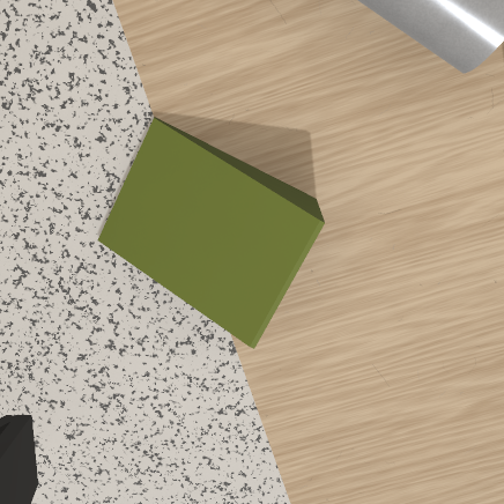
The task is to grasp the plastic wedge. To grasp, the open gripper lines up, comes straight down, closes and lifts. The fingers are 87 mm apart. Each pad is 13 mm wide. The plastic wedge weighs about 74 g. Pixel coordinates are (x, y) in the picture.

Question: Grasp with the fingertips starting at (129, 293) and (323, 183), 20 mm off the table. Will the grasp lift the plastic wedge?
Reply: No
